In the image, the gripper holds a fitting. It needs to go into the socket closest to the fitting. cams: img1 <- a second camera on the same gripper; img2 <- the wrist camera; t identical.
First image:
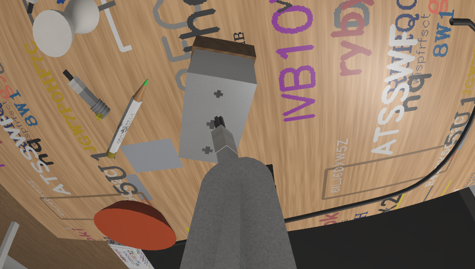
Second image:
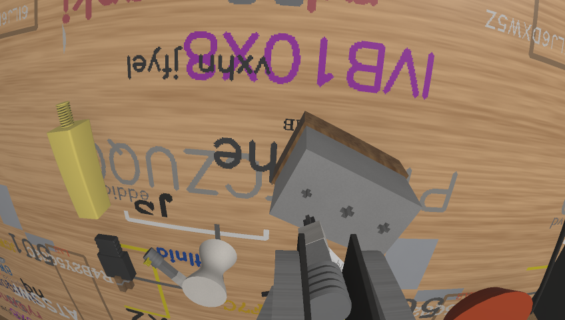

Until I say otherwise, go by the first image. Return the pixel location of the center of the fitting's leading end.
(218, 119)

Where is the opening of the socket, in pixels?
(218, 94)

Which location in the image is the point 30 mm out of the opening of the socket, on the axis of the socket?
(215, 134)

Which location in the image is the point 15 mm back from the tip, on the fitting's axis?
(224, 143)

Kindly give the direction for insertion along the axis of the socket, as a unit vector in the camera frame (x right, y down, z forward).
[-0.02, -0.65, 0.76]

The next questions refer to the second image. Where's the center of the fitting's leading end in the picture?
(308, 219)

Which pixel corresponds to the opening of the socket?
(306, 193)

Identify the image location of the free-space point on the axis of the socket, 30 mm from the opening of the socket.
(306, 240)

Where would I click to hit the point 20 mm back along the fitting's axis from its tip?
(315, 248)

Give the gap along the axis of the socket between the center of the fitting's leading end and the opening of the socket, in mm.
19 mm

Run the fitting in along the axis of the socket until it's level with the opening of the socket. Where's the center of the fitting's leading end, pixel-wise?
(308, 192)

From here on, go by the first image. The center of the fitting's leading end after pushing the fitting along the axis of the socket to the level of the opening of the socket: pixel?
(219, 95)

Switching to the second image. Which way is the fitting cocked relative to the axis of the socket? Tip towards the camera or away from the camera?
away

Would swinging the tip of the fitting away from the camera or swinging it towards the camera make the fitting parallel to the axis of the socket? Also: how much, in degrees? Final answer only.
towards, 10 degrees

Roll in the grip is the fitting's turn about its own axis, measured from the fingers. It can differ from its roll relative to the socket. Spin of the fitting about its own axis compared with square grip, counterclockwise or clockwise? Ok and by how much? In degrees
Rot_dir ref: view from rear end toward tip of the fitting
Can't tell exactly from this view: probably between 8 degrees counterclockwise and 36 degrees counterclockwise. I'd look again from closer, or from another side.

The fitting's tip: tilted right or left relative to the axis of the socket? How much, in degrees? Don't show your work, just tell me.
left, 5 degrees

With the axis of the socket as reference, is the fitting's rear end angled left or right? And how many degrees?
right, 5 degrees

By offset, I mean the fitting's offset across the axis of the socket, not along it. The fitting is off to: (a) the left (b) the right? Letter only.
b

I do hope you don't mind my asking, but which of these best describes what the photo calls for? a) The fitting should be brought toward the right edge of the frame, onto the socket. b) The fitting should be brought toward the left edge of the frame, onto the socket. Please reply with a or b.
b
